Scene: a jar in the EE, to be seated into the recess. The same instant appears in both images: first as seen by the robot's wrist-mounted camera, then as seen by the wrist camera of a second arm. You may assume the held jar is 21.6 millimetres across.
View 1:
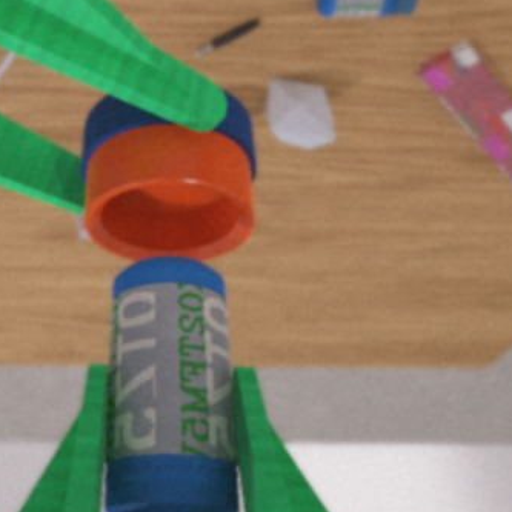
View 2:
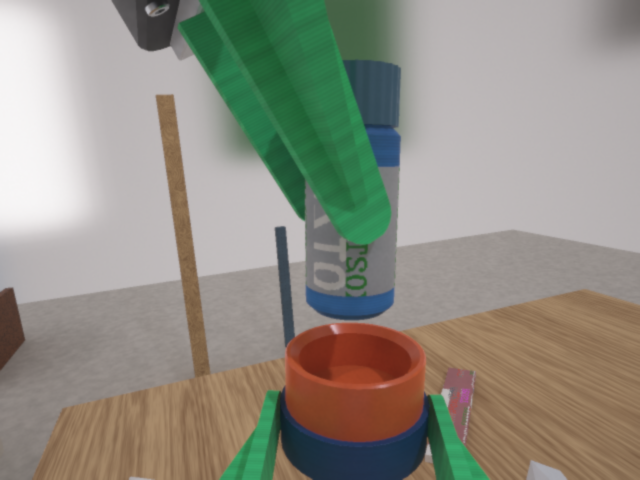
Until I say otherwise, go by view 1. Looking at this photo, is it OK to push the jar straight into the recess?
Yes. It's lined up and straight, so push it straight in.
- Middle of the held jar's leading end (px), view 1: (168, 276)
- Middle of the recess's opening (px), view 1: (168, 227)
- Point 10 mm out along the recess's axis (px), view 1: (169, 271)
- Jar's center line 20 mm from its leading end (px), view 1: (169, 380)
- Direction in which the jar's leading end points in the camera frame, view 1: [0.03, -0.82, 0.57]
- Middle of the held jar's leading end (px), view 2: (349, 306)
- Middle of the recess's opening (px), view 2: (354, 349)
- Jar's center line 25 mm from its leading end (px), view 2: (351, 205)
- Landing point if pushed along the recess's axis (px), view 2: (348, 351)
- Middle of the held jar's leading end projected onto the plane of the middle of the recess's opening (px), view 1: (167, 223)
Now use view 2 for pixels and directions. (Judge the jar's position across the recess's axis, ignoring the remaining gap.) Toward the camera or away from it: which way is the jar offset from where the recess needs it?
Toward
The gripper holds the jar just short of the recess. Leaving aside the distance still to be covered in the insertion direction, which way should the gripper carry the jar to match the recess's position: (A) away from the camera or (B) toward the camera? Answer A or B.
A
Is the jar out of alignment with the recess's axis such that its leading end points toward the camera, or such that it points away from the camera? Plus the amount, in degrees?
0°
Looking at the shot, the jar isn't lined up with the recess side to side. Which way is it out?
Left
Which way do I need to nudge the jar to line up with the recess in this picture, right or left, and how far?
Right, 1.6 mm
